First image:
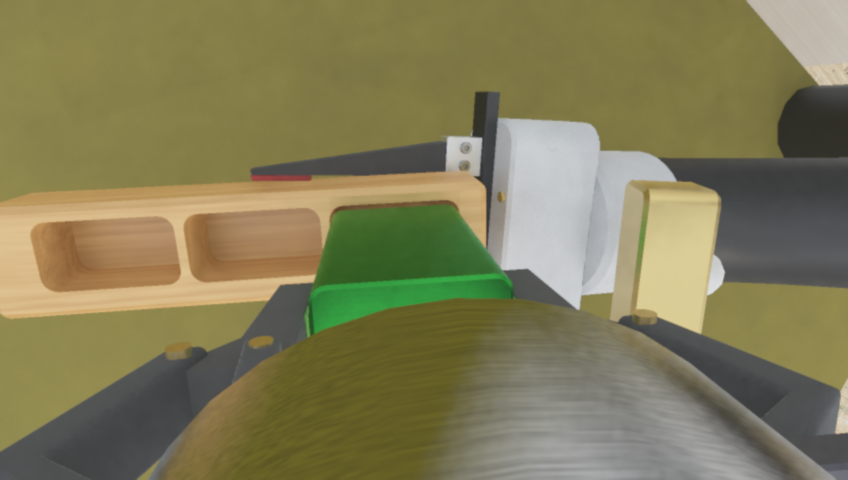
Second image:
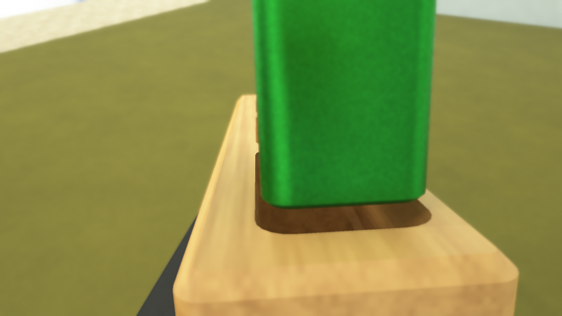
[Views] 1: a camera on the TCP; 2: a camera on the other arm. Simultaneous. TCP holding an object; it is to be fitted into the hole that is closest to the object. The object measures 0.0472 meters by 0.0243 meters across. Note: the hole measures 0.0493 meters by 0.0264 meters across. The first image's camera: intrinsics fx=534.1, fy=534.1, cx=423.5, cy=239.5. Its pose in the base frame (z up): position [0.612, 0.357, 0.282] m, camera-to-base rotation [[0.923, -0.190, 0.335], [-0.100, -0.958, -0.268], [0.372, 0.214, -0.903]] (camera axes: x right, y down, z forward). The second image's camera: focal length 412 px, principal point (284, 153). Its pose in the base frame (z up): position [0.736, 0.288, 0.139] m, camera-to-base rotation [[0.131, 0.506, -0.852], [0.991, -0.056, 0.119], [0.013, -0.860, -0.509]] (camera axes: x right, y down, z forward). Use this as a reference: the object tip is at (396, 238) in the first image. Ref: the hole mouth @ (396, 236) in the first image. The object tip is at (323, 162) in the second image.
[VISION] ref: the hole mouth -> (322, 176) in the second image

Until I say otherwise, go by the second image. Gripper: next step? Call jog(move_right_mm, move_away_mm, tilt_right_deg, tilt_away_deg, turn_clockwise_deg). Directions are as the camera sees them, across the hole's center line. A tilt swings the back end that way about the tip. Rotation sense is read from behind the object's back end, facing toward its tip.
jog(0.0, -0.1, 0, 0, 0)
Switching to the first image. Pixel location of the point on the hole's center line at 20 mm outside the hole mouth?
(399, 251)
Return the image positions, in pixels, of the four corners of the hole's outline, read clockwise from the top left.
(327, 206), (459, 199), (460, 265), (333, 273)
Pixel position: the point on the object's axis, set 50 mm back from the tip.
(405, 284)
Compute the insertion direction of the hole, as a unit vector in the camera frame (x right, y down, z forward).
[-0.10, -0.27, 0.96]
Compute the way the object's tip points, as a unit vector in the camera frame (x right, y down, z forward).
[-0.10, -0.27, 0.96]
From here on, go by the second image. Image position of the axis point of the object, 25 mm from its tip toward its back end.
(321, 27)
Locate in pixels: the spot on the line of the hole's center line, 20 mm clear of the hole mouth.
(321, 72)
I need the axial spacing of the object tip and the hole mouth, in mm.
2.8 mm
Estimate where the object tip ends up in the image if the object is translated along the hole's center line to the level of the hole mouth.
(323, 176)
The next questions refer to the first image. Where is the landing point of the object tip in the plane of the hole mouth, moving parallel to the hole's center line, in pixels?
(396, 236)
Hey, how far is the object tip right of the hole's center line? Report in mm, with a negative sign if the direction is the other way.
-0.1
